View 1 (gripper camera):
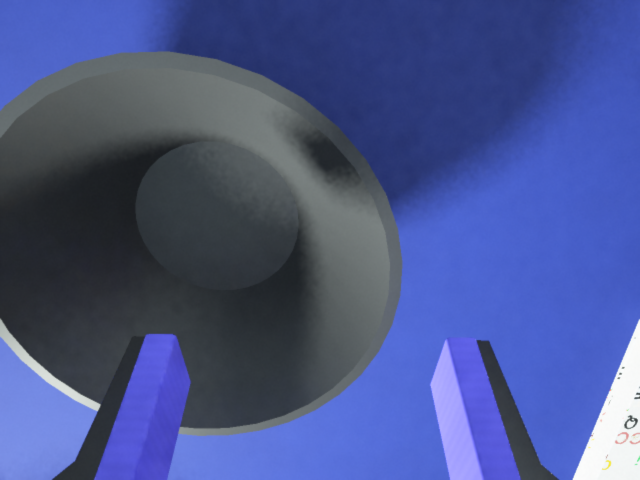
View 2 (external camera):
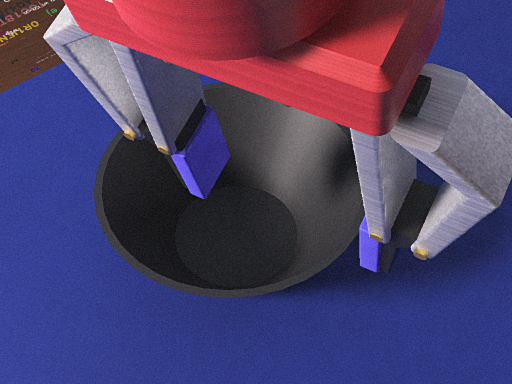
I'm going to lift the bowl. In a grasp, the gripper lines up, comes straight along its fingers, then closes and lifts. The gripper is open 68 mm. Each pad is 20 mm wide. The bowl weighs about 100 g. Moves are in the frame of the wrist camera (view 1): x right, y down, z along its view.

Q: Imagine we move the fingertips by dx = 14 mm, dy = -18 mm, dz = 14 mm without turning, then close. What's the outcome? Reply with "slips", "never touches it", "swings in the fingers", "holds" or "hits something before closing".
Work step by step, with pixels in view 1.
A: Open fingertips: (245, 285) and (471, 288)
Their height above the table: 43 mm
Way in: clear.
The fingers overlap it by 8 mm from their tips.
Width at the pads: 10 mm
Once gripped, the pads press on it about 20° from head-on.
Weight: about 100 g
Center of mass: (207, 242)
That's more twist than the pads can resist.
Answer: swings in the fingers

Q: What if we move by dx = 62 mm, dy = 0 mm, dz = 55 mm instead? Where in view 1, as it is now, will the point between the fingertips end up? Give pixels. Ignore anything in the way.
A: (472, 322)

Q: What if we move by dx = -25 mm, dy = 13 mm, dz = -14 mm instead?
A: (205, 431)

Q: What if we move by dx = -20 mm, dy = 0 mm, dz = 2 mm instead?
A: (239, 359)
